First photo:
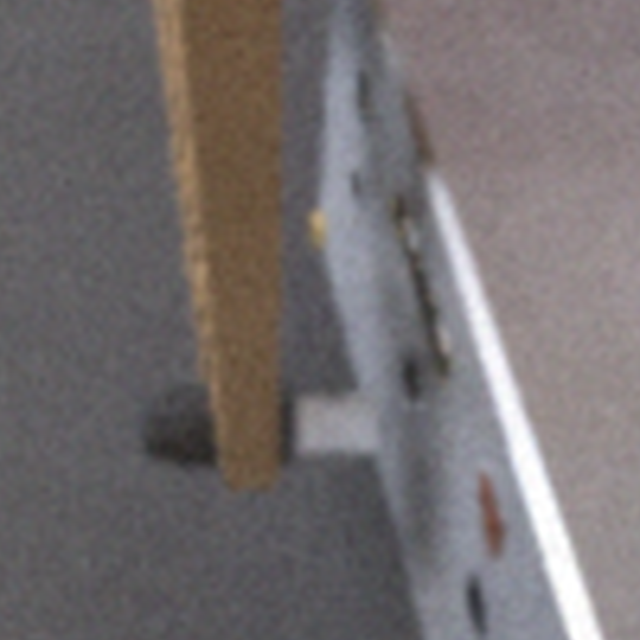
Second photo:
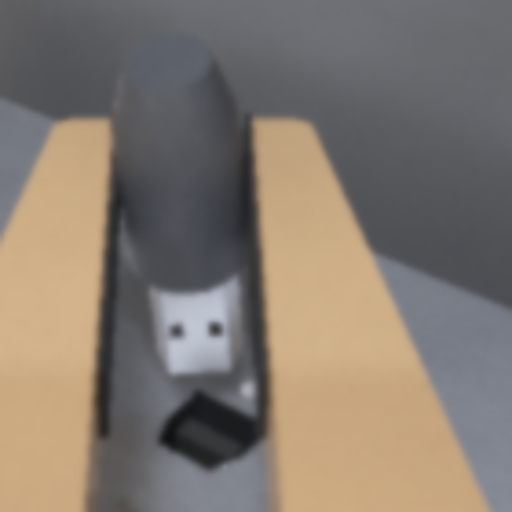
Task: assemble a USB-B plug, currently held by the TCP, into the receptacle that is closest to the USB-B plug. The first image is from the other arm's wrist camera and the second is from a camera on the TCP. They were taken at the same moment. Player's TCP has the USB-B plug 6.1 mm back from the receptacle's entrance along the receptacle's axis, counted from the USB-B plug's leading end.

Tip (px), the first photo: (373, 420)
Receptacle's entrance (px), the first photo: (411, 379)
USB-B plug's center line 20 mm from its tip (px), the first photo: (234, 424)
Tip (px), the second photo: (200, 346)
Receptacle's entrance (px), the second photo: (209, 432)
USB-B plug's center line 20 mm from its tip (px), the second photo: (181, 183)
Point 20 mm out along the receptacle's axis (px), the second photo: (203, 263)
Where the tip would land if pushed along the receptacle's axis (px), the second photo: (202, 394)
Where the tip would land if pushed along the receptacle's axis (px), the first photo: (414, 416)

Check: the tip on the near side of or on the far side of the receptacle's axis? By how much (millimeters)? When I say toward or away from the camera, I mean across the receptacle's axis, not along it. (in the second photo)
5.3 mm to the far side

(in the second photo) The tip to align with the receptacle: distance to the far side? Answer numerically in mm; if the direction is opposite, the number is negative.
-5.3

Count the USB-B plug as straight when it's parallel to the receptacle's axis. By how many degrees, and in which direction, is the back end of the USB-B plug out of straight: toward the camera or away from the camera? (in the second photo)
4°, toward the camera

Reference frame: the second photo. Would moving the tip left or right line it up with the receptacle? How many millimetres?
0.5 mm right

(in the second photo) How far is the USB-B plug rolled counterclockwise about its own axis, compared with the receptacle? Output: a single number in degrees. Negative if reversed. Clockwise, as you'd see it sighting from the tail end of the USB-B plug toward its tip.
+38

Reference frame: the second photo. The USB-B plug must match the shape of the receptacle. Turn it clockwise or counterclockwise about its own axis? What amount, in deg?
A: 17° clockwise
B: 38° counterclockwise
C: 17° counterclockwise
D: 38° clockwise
D

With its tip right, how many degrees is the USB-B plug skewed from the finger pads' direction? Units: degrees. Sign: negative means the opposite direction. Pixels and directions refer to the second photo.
+5

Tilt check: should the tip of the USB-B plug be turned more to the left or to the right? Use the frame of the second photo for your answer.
left

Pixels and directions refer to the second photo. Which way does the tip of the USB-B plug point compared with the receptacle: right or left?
Right

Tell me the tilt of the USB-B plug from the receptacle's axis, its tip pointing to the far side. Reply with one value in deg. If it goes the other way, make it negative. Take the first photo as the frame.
+4

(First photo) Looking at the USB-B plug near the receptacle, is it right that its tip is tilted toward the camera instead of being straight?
No
